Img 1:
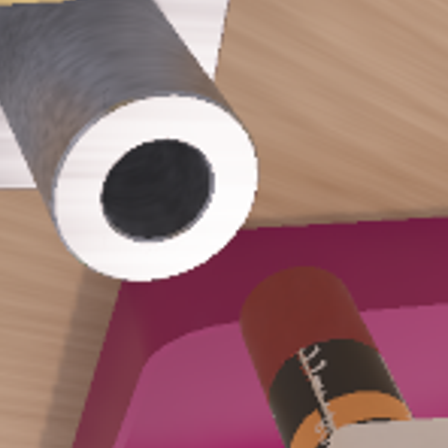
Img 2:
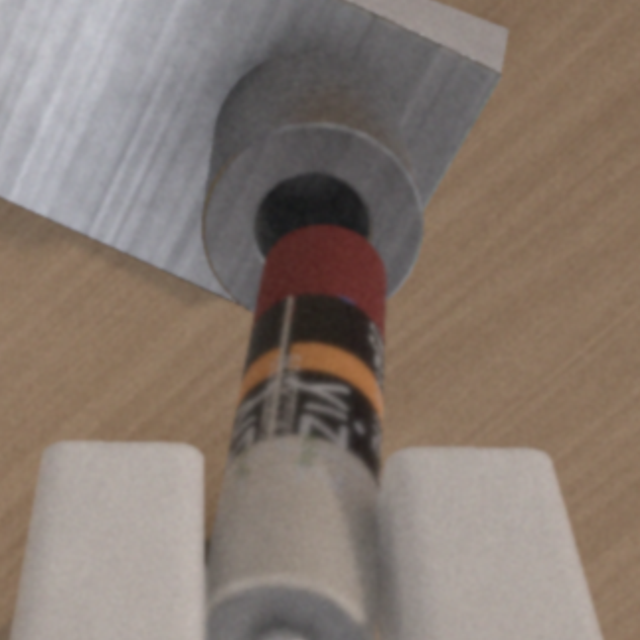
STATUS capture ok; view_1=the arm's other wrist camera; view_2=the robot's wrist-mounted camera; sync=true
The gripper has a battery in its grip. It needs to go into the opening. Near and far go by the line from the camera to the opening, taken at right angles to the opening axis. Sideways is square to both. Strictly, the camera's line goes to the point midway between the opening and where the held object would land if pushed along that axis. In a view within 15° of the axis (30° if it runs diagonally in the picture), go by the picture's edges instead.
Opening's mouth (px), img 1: (158, 192)
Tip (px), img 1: (294, 312)
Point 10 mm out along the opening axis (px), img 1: (188, 243)
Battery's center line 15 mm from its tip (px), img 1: (340, 414)
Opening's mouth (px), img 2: (311, 230)
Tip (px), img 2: (323, 278)
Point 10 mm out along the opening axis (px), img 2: (313, 267)
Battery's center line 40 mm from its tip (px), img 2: (288, 601)
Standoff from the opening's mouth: 25.1 mm
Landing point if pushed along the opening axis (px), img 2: (316, 180)
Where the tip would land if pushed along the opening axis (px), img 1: (206, 175)
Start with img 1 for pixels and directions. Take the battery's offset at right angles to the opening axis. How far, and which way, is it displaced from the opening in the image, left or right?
5.2 mm right
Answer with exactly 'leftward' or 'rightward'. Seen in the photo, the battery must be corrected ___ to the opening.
leftward
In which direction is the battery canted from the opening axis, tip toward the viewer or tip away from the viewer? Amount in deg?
Away, 6°
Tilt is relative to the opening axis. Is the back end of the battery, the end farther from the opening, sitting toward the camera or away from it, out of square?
Toward the camera
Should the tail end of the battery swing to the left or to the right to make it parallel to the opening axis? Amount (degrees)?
Right, 5°
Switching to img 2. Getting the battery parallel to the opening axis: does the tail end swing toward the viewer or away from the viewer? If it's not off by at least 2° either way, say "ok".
Toward
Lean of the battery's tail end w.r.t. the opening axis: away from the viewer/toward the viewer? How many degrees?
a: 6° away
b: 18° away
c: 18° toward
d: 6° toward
a
